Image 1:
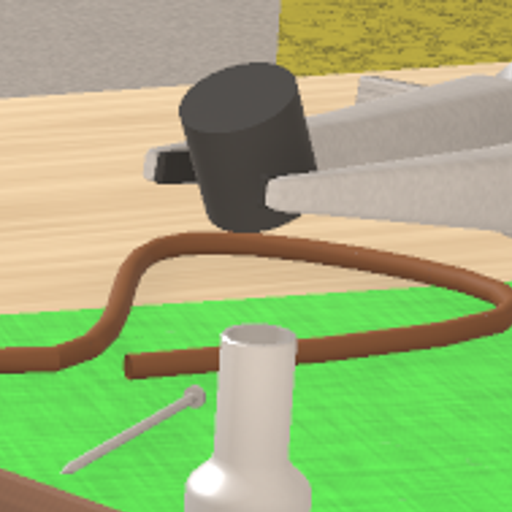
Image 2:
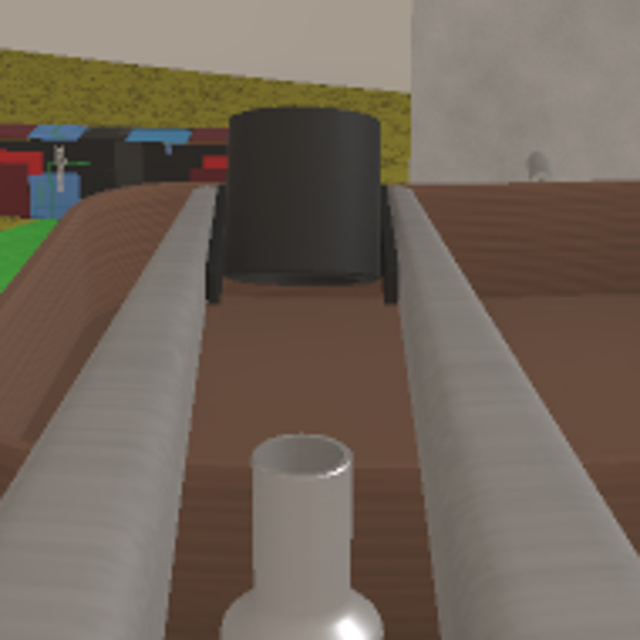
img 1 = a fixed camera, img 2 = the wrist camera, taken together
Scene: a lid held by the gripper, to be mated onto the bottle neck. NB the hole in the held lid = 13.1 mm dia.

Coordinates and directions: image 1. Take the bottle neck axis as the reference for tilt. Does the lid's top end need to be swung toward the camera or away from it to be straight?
The top end needs to be swung away from the camera.
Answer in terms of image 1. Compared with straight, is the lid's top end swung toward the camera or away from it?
The top end is swung toward the camera.
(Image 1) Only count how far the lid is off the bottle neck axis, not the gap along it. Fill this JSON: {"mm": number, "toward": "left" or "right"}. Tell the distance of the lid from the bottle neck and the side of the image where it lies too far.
{"mm": 0.7, "toward": "left"}
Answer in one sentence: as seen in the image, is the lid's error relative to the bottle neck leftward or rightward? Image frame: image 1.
Its error is leftward.
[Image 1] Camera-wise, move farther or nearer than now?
Farther
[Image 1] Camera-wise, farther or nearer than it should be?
Nearer
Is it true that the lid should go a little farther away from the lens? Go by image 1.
Yes
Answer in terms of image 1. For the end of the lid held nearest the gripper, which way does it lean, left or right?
left
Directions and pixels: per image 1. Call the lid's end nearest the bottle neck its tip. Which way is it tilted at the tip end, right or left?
right
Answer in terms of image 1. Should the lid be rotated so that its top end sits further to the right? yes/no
yes
